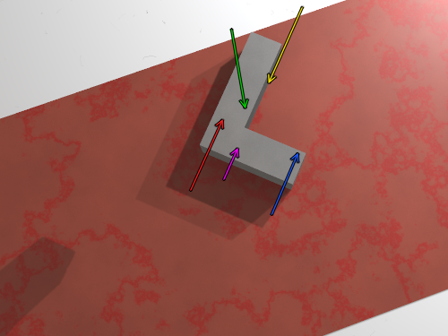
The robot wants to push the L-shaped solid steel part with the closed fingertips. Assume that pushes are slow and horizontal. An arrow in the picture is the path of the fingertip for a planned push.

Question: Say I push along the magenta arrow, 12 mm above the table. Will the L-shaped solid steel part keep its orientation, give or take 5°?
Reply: Yes
